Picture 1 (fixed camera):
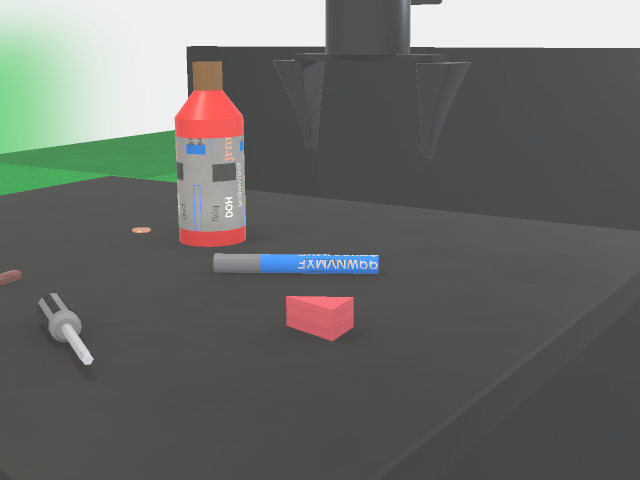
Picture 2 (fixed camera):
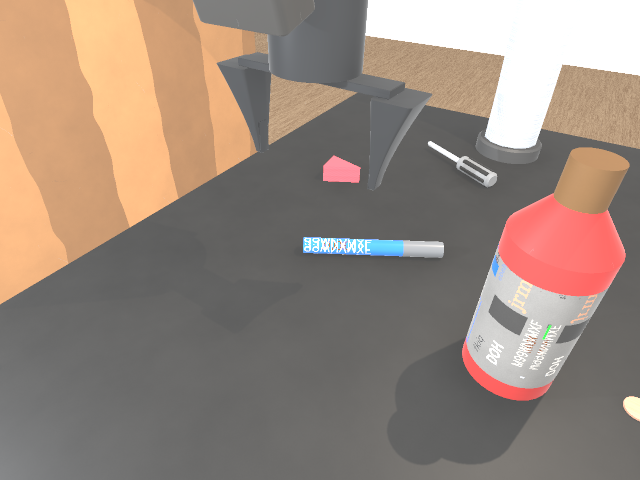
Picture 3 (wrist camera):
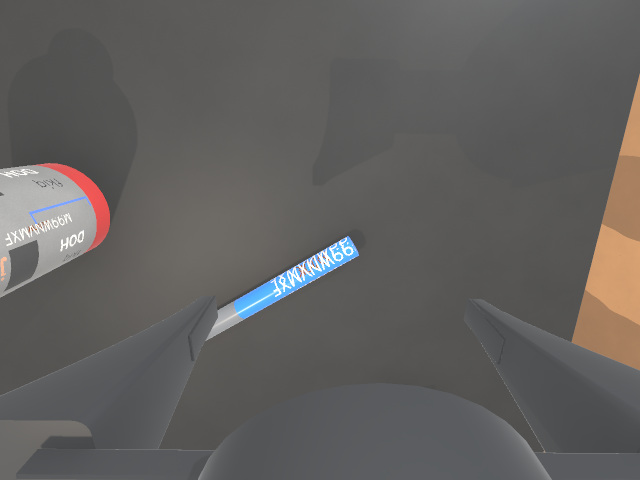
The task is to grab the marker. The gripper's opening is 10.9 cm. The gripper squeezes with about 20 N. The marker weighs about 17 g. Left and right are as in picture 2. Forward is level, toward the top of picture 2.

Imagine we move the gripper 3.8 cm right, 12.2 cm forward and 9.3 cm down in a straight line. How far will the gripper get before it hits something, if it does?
All the way
